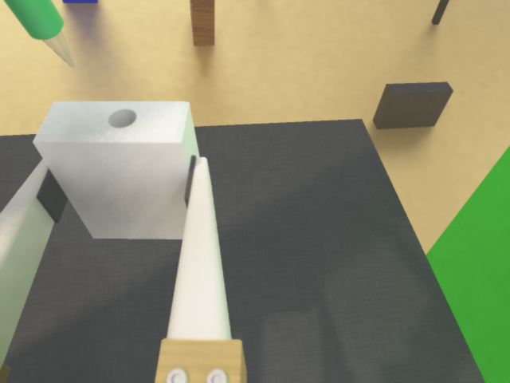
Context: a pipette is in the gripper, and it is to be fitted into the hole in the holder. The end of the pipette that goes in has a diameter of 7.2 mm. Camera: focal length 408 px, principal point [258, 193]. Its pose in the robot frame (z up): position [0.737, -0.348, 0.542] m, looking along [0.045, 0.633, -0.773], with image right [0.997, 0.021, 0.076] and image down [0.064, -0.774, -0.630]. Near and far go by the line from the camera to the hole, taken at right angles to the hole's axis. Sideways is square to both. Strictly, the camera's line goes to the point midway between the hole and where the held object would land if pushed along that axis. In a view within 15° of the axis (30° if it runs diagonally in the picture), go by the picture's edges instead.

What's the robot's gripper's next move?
Tilt the pipette's rear end 8.4° to the right and 11.4° away from the viewer, pivoting on its tip. Move the pipette 7.8 mm to the right and 32.5 mm toward the viewer. Then guide it straight in.
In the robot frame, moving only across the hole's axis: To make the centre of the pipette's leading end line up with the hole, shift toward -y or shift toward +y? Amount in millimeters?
25.1 mm -y
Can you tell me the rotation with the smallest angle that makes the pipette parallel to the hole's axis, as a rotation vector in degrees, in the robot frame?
[-14, 2, -1]
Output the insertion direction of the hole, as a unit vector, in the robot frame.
[0.09, 0.02, -1.00]
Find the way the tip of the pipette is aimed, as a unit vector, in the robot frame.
[0.13, 0.26, -0.96]
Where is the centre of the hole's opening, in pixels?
[122, 118]
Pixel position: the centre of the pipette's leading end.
[72, 66]
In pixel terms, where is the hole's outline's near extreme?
[126, 126]
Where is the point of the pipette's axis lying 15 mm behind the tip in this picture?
[48, 30]
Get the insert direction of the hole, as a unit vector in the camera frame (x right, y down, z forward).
[0.02, 0.62, 0.79]
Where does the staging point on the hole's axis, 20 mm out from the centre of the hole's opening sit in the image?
[100, 57]
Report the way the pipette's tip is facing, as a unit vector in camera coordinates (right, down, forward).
[0.06, 0.41, 0.91]
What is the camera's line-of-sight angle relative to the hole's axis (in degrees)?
51.5
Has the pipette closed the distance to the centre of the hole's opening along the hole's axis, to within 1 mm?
Yes
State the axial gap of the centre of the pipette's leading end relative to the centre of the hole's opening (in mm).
0.3
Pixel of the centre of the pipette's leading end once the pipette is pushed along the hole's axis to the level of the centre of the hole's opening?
[73, 66]
